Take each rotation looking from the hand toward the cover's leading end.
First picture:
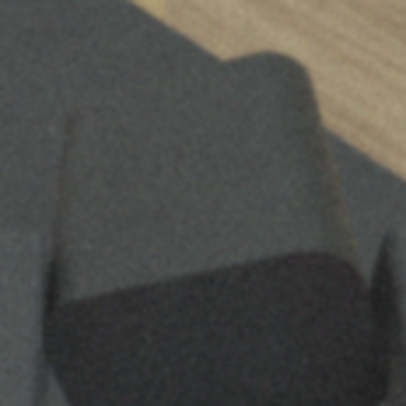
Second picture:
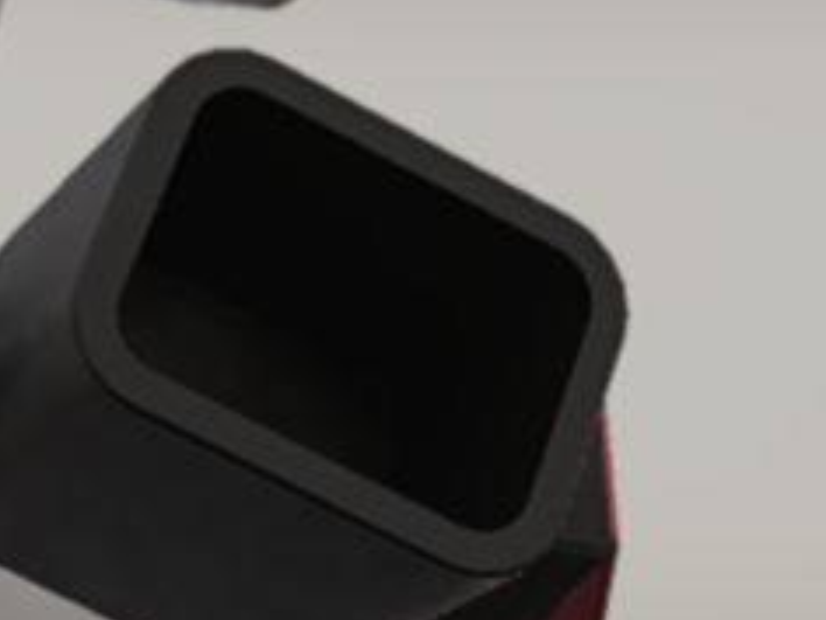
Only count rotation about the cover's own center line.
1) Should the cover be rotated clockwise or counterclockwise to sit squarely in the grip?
Clockwise
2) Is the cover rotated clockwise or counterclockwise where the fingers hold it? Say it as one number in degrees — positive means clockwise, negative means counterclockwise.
-16
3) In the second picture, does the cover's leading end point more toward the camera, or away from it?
Toward
